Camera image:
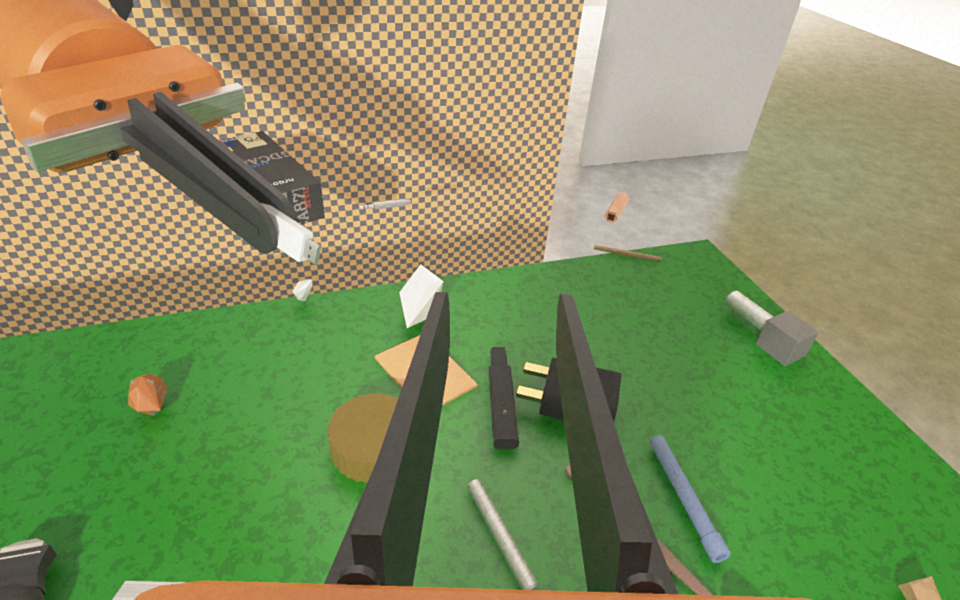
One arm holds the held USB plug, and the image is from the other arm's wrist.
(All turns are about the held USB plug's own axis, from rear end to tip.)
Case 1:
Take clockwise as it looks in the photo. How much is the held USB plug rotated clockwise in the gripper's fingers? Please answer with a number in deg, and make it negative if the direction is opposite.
16
